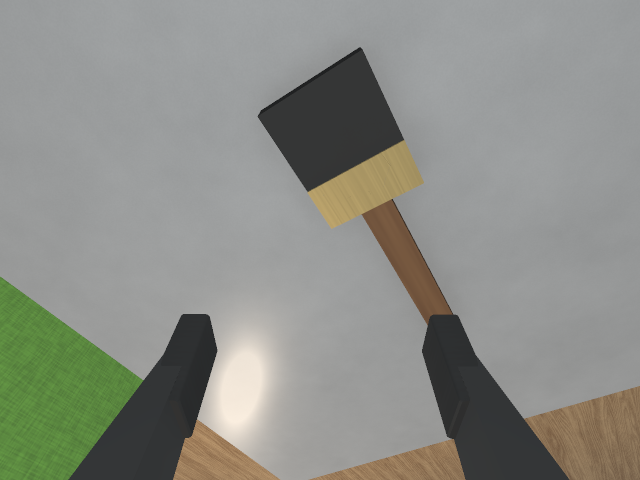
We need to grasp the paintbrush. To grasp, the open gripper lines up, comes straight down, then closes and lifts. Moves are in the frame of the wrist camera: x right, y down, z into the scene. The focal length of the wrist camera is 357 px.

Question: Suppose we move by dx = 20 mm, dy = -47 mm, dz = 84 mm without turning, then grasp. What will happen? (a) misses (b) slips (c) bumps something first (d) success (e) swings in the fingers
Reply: d

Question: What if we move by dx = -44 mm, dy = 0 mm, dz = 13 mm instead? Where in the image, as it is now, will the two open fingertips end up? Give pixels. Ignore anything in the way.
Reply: [104, 323] and [293, 324]

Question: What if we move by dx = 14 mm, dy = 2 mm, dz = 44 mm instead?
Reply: [273, 312] and [427, 312]

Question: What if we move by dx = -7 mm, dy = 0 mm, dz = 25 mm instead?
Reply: [214, 317] and [388, 317]

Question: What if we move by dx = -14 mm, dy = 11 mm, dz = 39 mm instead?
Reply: [207, 336] and [366, 336]
